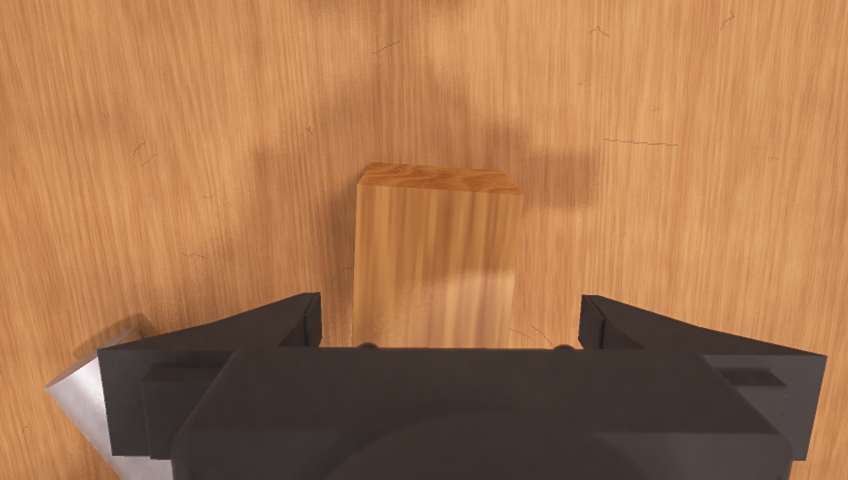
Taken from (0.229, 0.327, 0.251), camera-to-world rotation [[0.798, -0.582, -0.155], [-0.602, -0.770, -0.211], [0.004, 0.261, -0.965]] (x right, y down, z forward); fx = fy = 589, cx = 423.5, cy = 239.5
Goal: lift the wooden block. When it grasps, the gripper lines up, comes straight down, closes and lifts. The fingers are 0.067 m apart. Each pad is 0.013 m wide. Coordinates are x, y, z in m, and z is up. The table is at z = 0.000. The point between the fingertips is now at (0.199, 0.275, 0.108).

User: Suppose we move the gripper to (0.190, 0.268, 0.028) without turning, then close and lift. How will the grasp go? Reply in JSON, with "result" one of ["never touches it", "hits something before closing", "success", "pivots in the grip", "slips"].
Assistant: {"result": "success"}

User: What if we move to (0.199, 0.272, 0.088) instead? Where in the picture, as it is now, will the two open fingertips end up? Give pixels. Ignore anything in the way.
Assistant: (340, 295) and (567, 298)

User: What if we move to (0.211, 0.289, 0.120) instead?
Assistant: (314, 259) and (603, 262)
